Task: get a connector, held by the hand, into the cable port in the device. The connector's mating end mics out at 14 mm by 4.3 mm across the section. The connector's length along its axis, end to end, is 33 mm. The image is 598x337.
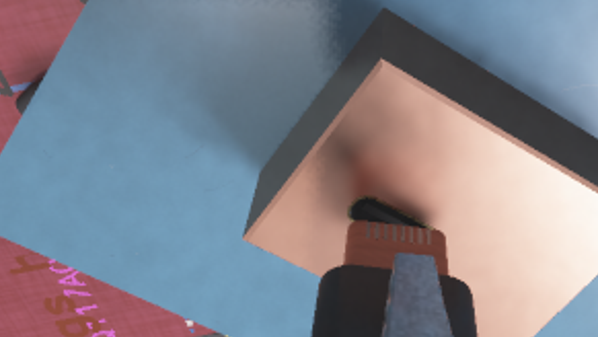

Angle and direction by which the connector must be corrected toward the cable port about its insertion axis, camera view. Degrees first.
26° clockwise
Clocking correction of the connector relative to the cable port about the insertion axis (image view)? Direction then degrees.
CW 26 deg
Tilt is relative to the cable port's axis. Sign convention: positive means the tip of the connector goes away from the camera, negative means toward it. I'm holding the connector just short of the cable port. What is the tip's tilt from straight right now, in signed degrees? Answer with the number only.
6
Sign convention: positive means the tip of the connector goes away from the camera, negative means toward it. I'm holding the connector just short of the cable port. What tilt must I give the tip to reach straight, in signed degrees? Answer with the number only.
-6
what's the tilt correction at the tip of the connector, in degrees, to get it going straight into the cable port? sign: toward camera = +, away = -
+6°
